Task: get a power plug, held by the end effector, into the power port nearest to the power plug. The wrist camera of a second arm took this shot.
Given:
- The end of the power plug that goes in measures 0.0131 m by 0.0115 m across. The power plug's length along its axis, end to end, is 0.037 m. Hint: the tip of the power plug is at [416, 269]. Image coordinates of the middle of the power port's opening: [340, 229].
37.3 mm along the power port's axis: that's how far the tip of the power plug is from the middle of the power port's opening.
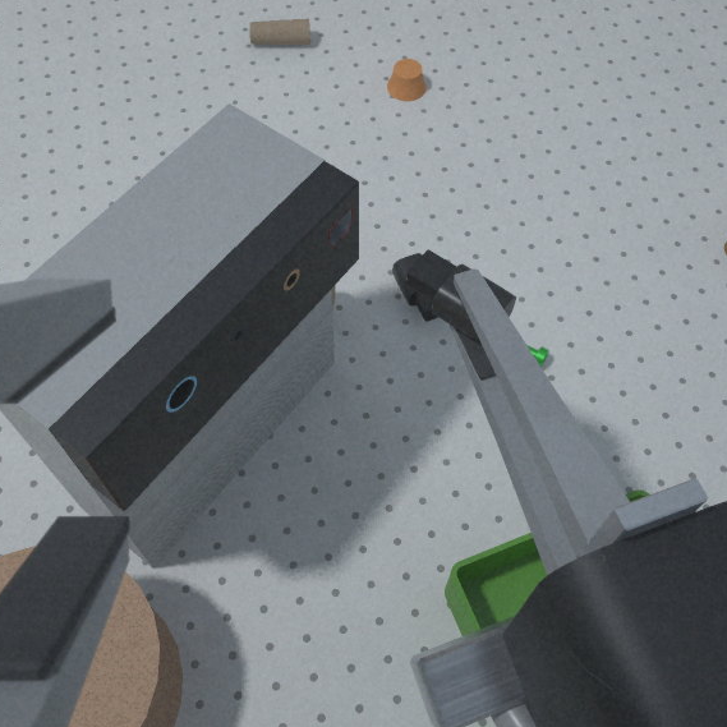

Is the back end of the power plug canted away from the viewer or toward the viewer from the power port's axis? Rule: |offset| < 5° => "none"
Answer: none
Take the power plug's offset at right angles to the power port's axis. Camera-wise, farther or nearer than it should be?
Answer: Nearer
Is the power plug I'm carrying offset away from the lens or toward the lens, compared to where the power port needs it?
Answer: It's offset toward the lens.
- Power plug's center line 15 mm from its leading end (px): [450, 290]
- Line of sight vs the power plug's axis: 73°
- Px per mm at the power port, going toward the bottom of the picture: 2.6
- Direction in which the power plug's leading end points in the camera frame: [-0.80, -0.52, 0.31]
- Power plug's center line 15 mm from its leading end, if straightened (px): [450, 290]
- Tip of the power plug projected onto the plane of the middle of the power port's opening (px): [336, 220]
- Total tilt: 0°
